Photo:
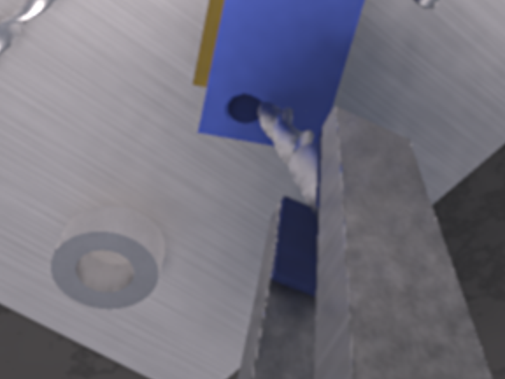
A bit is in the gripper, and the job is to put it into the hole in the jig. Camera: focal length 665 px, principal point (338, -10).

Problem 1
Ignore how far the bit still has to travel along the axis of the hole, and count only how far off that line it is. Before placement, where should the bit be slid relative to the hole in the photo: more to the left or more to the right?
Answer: It should be slid more to the left.
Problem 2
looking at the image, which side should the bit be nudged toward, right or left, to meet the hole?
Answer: left
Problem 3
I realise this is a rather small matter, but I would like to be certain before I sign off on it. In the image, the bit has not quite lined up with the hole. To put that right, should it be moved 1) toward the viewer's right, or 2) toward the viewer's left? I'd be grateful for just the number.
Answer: 2
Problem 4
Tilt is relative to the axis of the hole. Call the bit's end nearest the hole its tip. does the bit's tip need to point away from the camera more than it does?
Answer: no
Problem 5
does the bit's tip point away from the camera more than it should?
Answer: yes
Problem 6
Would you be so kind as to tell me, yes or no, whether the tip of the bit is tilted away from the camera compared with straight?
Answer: Yes
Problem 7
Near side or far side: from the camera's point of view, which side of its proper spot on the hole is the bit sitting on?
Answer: Near side
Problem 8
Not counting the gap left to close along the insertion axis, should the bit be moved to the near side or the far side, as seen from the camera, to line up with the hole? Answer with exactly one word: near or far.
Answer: far
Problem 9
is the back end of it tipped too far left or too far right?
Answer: right
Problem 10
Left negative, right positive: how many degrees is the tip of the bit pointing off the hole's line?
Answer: -10°
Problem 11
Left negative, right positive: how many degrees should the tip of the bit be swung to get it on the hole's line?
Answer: 10°
